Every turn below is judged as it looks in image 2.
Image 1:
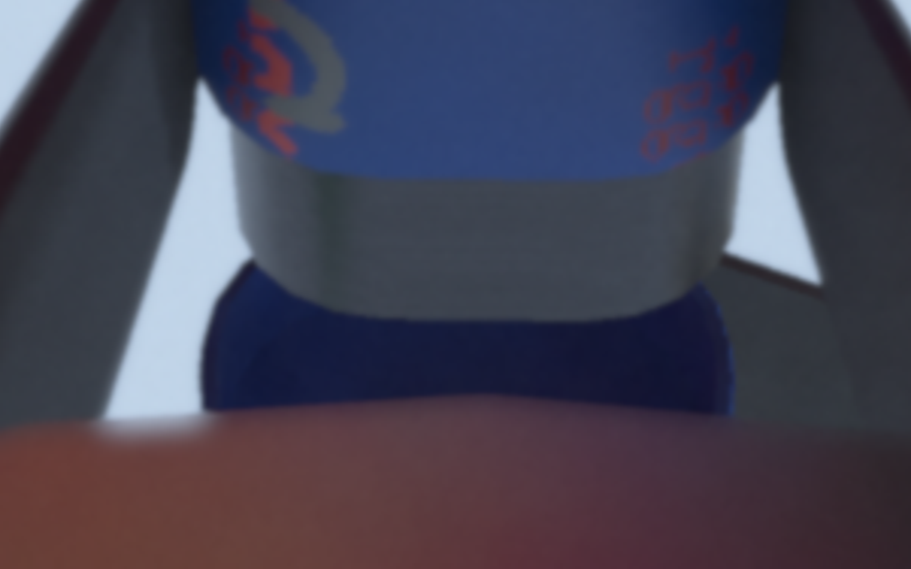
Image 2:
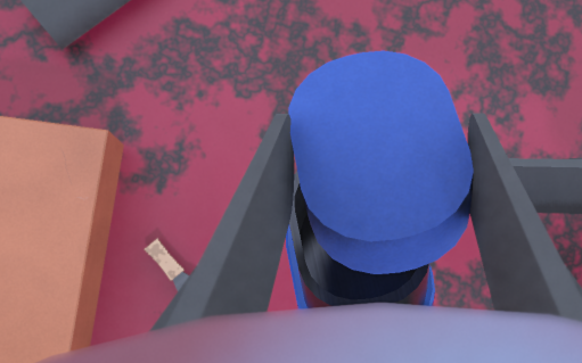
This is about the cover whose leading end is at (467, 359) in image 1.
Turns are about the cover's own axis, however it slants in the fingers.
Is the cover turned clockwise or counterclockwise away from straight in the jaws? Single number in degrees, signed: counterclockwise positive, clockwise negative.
12.4
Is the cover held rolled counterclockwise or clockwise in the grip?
counterclockwise
